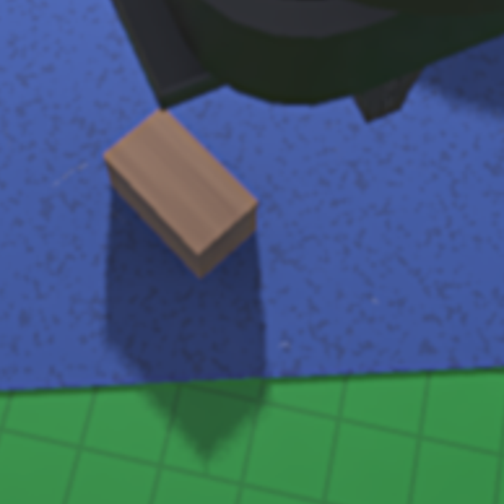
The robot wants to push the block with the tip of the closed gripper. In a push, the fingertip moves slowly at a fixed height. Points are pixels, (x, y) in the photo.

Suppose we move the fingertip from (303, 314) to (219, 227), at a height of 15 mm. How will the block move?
It slides along with almost no turn.
